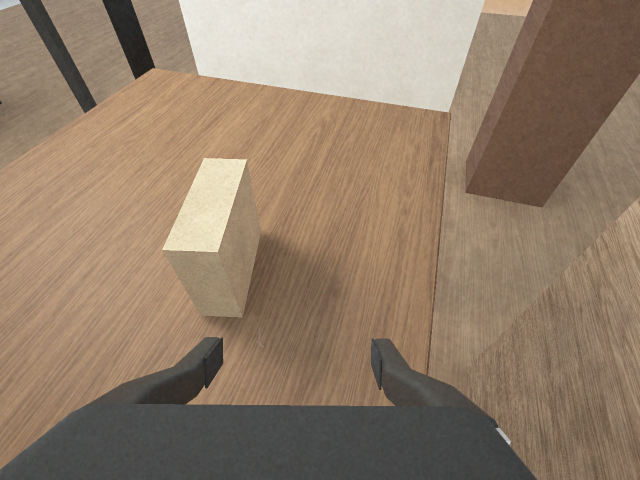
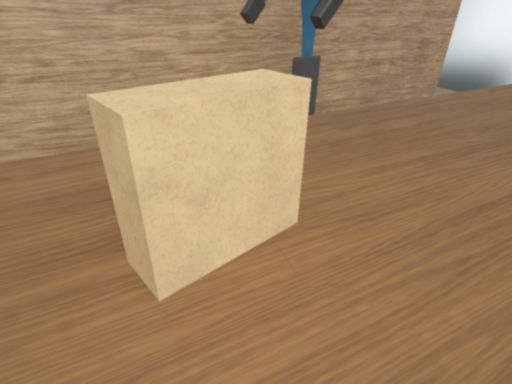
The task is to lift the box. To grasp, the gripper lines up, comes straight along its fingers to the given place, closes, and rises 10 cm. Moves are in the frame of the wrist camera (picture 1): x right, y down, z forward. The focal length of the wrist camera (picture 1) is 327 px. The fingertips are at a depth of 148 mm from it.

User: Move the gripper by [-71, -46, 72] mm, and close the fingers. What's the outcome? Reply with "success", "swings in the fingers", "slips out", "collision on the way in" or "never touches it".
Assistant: success

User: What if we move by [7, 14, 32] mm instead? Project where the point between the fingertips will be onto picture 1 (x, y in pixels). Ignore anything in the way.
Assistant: [314, 355]

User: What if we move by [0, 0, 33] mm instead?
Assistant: [301, 330]

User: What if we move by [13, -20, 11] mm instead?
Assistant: [325, 303]

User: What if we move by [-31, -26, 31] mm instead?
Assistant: [245, 285]
